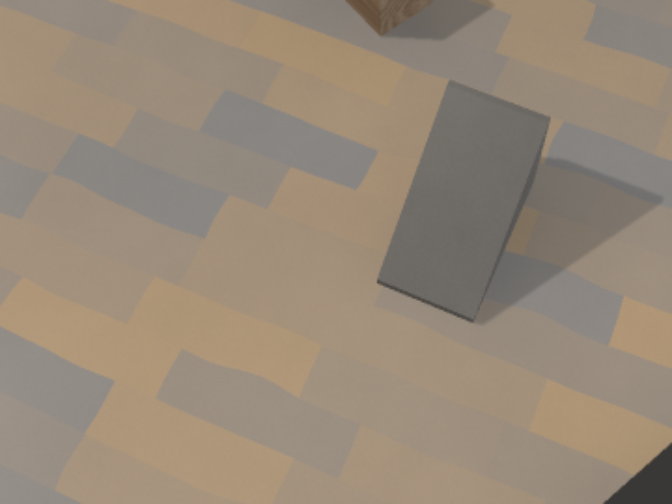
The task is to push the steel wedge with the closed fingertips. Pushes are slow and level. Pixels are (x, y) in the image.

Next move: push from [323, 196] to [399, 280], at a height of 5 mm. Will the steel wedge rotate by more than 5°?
Yes.
